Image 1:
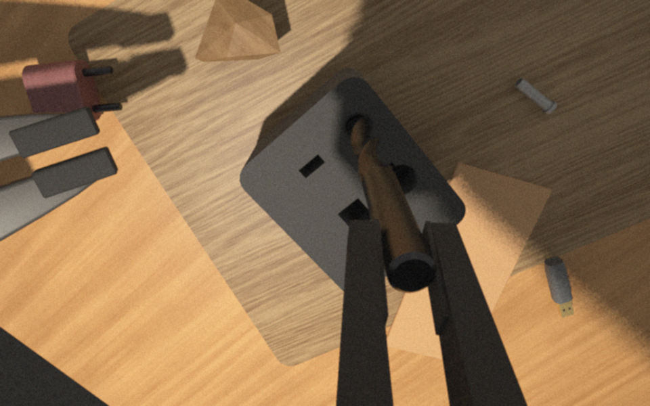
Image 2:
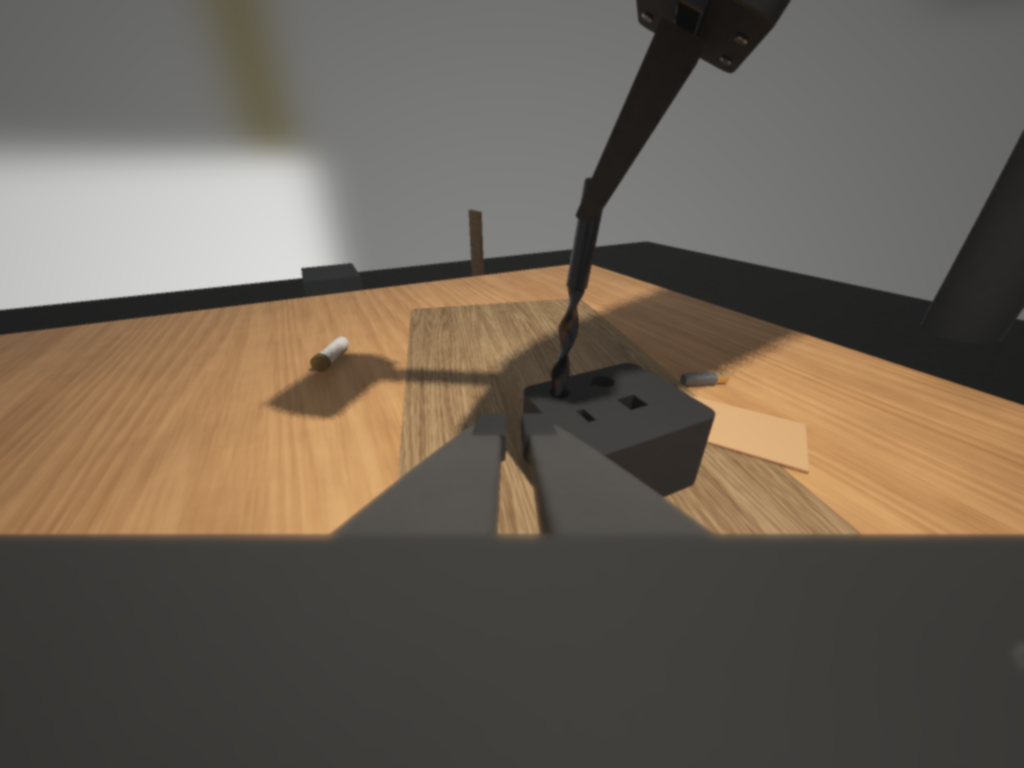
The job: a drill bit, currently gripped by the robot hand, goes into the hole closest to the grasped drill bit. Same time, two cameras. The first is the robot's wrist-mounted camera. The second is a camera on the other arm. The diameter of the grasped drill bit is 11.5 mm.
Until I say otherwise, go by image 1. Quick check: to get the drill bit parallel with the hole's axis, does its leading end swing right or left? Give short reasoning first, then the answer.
Leading end at (358, 123)
50 mm back along its center line: (372, 164)
If it were straight, that would be at (368, 150)
The difference has a component of 4.9 px right
At about 2.79 px/mm, that's 4.9 / 2.79 = 1.8 mm
Its rear end leans asin(1.8 / 50) = 2° that way, so its leading end points left
Answer: right
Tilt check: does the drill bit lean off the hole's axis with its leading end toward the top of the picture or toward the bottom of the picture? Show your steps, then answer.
Leading end at (358, 123)
50 mm back along its center line: (372, 164)
If it were straight, that would be at (368, 150)
The difference has a component of 13.9 px toward the bottom of the picture
At about 2.71 px/mm, that's 13.9 / 2.71 = 5.1 mm
Its rear end leans asin(5.1 / 50) = 6° that way, so its leading end points toward the top of the picture
Answer: up
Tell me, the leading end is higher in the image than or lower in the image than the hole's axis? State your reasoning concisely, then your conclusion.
Leading end at (358, 123), hole at (358, 127)
Gap along the axis ≈ 0.4 mm
Pushed straight in, it lands at (358, 123)
Its miss has a component of 4.4 px toward the top of the picture
Scale that way ≈ 2.17 px/mm
Offset = 4.4 / 2.17 = 2.0 mm
Answer: higher
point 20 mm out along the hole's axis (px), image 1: (361, 137)
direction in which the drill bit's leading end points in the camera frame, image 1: [-0.04, -0.45, 0.89]
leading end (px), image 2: (556, 391)
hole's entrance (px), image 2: (559, 392)
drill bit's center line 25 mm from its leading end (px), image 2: (563, 355)
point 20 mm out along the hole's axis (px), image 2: (561, 363)
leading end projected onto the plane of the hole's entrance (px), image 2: (556, 392)
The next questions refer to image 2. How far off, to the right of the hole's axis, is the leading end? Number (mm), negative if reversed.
-2.0
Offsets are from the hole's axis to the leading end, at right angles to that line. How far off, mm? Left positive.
2.0 mm
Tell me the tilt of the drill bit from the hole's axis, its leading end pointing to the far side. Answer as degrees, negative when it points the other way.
-1
